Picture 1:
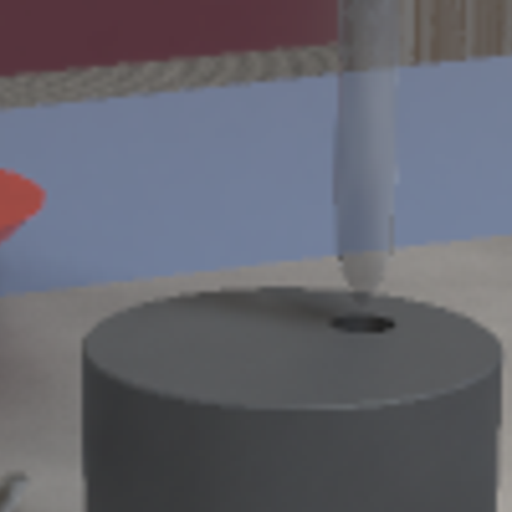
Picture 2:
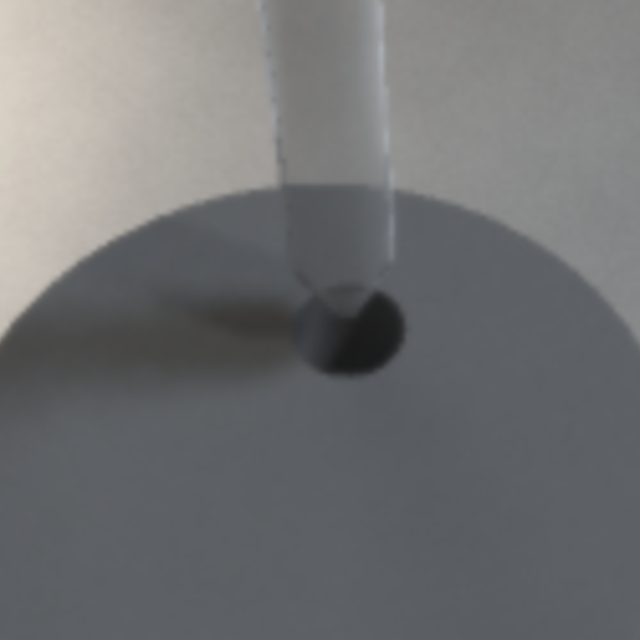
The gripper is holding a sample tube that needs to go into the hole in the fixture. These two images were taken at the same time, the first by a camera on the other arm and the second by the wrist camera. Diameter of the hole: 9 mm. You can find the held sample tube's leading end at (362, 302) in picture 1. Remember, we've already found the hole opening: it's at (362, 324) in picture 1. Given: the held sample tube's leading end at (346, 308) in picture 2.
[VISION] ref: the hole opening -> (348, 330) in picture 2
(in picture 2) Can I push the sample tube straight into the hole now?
Yes. It's lined up and straight, so push it straight in.
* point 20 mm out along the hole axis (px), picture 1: (366, 180)
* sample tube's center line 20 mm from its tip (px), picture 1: (366, 157)
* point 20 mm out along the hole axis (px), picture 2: (334, 168)
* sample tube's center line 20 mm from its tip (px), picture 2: (331, 142)
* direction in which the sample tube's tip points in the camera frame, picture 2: [0.08, 0.64, 0.77]
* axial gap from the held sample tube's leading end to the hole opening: 3 mm
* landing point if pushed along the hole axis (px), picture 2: (348, 331)
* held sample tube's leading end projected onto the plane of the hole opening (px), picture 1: (362, 324)
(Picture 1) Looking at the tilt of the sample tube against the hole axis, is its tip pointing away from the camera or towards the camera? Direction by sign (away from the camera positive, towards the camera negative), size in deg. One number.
0
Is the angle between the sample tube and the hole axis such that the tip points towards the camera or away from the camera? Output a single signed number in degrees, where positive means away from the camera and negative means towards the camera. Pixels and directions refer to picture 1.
0
